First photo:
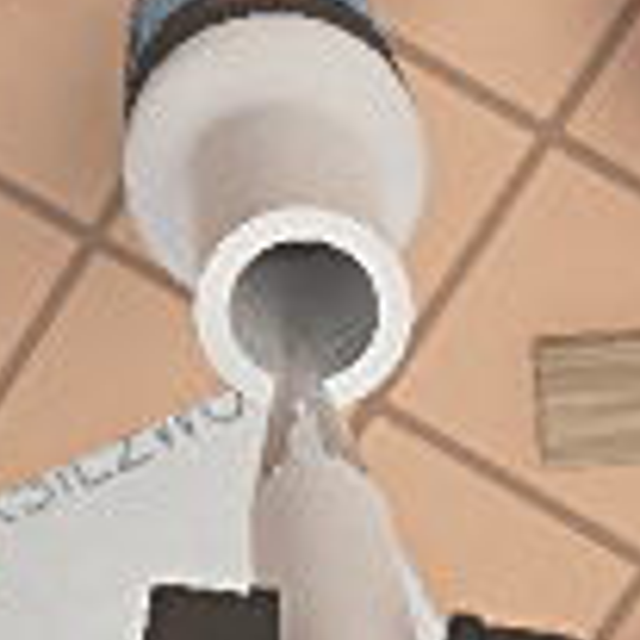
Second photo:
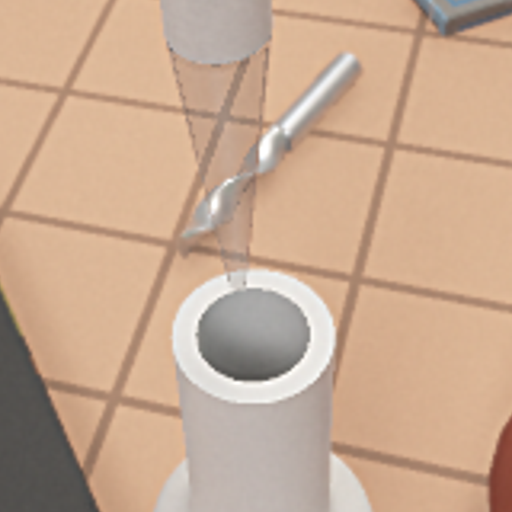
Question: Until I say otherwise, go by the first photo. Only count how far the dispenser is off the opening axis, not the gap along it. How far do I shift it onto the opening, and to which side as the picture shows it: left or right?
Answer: 1 mm to the right

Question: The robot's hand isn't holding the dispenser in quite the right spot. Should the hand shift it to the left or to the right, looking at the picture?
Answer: It should shift it to the right.

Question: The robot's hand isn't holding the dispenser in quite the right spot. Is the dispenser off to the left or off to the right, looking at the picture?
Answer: It's off to the left.
